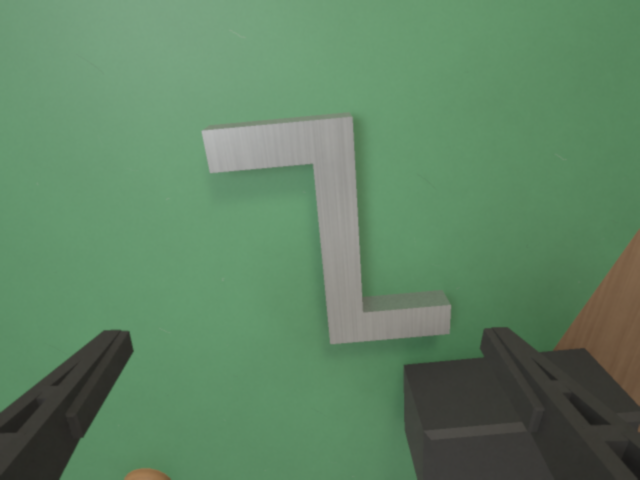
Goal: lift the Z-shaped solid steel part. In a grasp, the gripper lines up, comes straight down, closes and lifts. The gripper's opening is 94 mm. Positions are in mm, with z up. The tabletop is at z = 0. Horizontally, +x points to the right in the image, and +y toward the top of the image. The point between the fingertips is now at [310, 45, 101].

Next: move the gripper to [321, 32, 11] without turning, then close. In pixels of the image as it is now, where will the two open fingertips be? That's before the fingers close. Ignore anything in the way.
[233, 242] and [428, 242]

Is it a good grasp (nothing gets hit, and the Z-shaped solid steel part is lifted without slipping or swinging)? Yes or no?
Yes

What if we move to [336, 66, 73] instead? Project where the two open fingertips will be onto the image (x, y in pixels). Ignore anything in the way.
[237, 225] and [536, 225]

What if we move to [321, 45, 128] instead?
[136, 419] and [577, 413]

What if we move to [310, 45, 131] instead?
[76, 431] and [534, 425]
